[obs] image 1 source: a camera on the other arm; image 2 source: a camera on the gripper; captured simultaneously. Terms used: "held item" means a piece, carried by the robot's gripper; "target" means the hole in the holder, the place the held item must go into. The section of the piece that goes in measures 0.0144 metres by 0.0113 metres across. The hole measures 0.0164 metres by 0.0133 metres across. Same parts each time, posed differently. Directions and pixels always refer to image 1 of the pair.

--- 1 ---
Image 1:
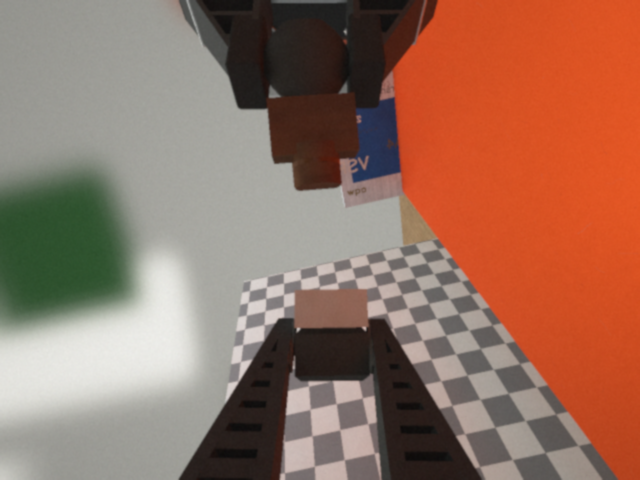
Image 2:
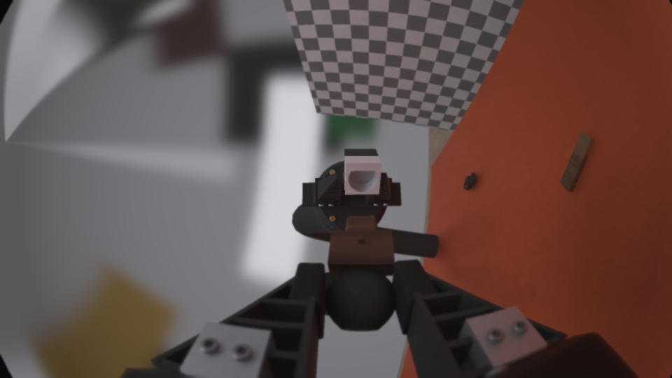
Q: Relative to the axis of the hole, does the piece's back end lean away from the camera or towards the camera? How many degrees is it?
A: Towards, 9.9°
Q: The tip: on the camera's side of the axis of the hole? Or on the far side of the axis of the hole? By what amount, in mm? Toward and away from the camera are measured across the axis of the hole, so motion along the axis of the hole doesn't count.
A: Camera's side, 6.0 mm
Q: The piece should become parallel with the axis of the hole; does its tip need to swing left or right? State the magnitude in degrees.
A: Left, 4.5°
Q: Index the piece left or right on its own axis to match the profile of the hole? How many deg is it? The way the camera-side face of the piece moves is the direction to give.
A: Left, 3.1°
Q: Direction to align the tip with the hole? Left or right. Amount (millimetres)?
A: Right, 3.2 mm

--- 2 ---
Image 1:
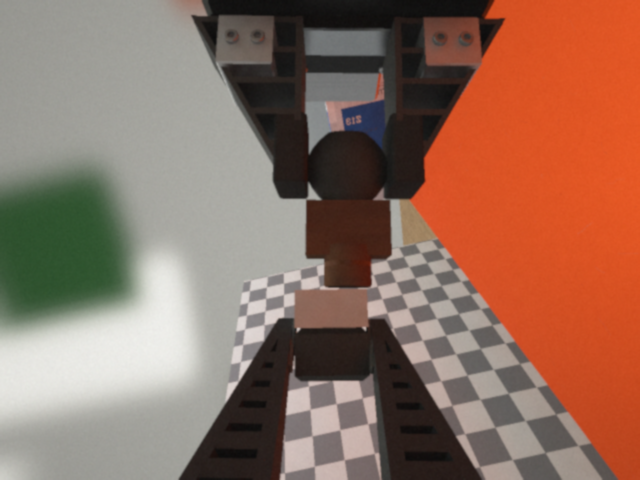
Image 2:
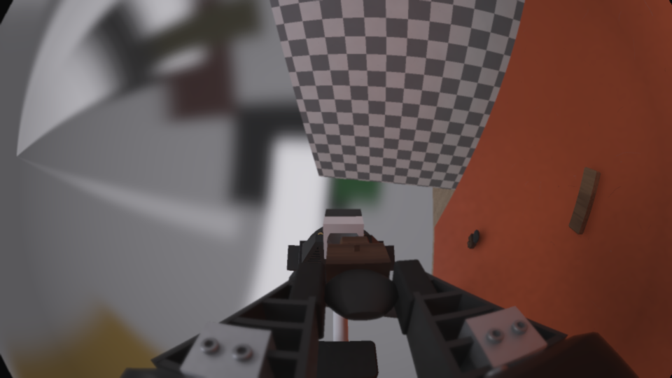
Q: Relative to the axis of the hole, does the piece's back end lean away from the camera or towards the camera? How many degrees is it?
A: 0.0°
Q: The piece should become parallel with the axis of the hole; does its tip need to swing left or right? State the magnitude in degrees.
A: Right, 1.1°
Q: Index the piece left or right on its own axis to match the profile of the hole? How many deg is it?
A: 0.0°
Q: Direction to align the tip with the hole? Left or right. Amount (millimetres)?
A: Left, 5.3 mm
